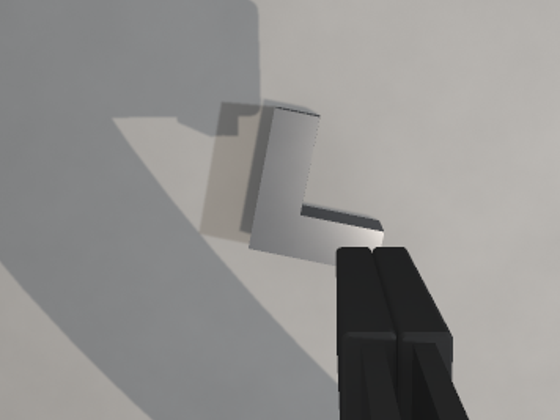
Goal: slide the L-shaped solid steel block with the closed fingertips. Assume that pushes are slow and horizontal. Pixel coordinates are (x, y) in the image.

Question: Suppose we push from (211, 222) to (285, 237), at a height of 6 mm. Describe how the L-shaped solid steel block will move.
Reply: It slides, and turns counterclockwise by about 25° (seen from above).

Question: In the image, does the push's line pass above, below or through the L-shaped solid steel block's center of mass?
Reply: Below it
